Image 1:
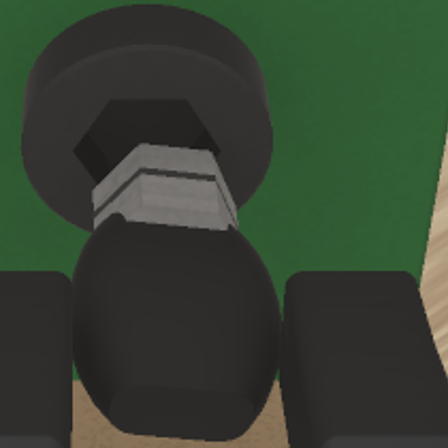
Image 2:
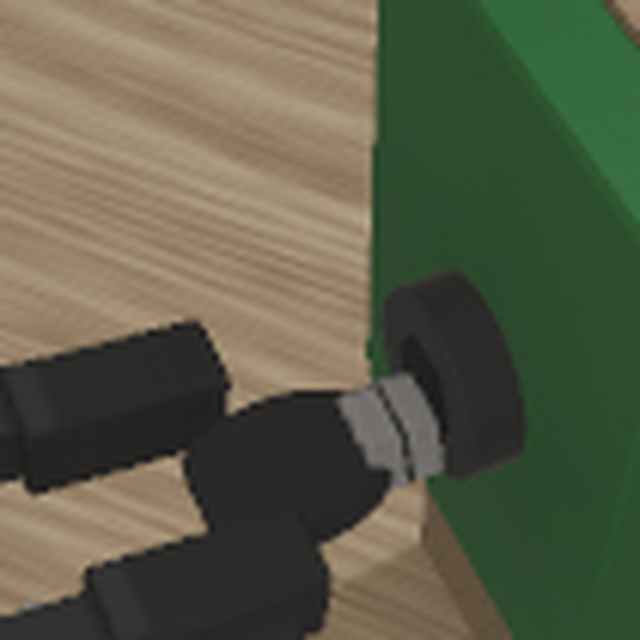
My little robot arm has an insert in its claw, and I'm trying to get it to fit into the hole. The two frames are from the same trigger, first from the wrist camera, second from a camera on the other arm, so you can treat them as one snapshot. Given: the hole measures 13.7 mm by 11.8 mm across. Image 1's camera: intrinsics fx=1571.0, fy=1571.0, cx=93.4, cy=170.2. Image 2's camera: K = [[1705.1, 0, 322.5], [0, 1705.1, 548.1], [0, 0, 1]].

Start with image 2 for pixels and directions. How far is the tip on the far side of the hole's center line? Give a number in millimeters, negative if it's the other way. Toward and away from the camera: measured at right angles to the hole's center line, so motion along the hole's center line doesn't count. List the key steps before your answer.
Image 2: tip at [419, 421], hole at [424, 386]
Image 1: tip at [164, 193], hole at [147, 151]
Let g be the gap along the axis, d the offset away from image 2's camera, and s the offset downward in image 2
s ≈ 3.6 mm
In image 2 it looks 1.9 mm out along the axis: 0.96 g + 0.3 d = 1.9
In image 1 it looks 1.4 mm across the axis (right is positive): -0.58 d + 0.81 s = 1.4
Solving: g = 1.2 mm, d = 2.6 mm
Answer: +2.6
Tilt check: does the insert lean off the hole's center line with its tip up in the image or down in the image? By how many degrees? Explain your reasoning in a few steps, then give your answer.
Tip at [419, 421]
20 mm back along its center line: [259, 483]
If it were straight, that would be at [258, 481]
The difference has a component of 3.1 px down in the image
At about 8.92 px/mm, that's 3.1 / 8.92 = 0.3 mm
Its back end leans asin(0.3 / 20) = 1° that way, so its tip points up in the image
Answer: Up, 1°
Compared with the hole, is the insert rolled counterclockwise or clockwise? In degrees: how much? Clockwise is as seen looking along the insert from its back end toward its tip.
Clockwise, 8°
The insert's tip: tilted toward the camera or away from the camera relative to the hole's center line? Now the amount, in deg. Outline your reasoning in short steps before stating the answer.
If it were straight, the insert would be seen about 73° from end-on
It's seen about 73° from end-on
Its back end leans 73 - 73 = 0°
Answer: 0°
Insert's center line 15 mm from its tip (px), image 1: [173, 306]
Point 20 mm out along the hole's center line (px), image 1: [153, 302]
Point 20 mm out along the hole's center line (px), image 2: [261, 446]
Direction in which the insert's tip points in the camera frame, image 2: [0.91, -0.37, 0.21]
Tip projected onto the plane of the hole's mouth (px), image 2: [428, 418]
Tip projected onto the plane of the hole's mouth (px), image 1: [163, 185]
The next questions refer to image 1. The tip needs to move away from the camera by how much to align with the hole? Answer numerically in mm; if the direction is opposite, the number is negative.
-4.1
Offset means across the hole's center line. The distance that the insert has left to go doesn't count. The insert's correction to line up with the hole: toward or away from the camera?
Toward
